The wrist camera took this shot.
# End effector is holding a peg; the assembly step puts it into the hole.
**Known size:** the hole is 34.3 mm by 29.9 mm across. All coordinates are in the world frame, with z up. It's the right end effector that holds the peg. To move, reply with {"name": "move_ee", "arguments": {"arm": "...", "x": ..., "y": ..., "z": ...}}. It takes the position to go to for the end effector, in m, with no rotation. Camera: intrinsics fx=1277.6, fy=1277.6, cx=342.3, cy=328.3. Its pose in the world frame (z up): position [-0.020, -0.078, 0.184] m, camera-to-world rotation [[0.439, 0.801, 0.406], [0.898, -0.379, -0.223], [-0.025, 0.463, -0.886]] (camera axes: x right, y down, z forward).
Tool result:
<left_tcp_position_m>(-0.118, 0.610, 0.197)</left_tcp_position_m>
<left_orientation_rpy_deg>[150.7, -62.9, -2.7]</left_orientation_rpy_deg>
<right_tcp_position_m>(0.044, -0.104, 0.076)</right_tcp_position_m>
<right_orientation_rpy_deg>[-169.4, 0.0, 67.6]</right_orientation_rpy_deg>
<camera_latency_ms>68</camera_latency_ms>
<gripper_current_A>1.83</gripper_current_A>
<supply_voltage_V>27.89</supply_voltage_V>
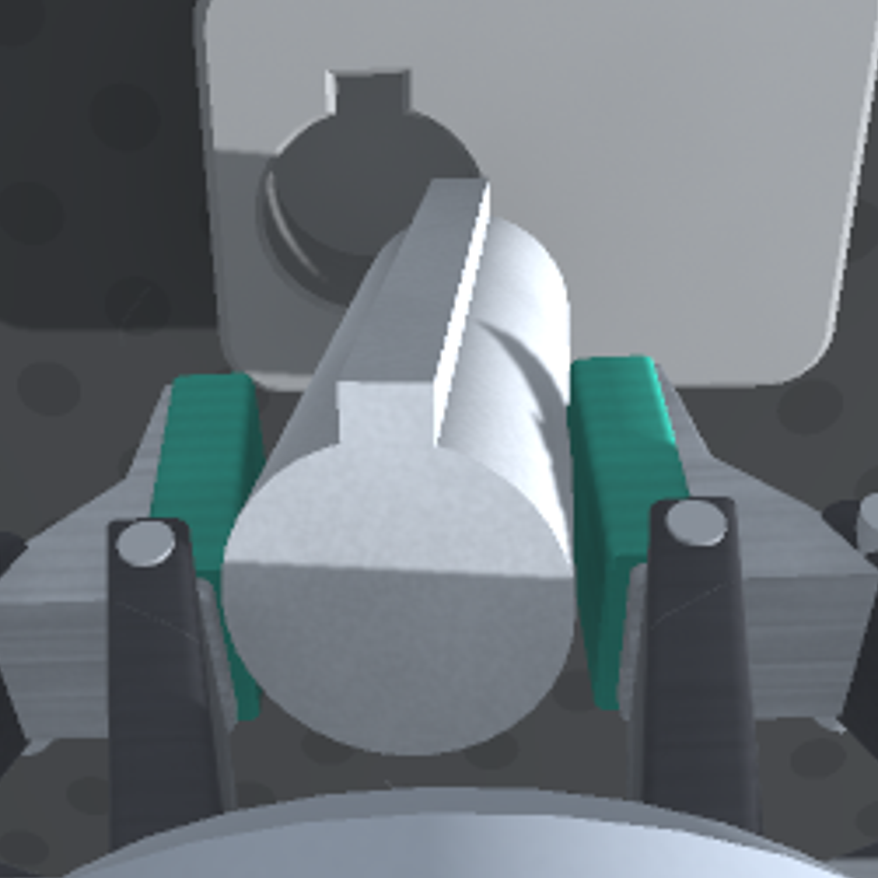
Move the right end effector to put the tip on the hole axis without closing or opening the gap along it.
{"name": "move_ee", "arguments": {"arm": "right", "x": 0.028, "y": -0.110, "z": 0.076}}
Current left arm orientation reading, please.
[150.7, -62.9, -2.7]
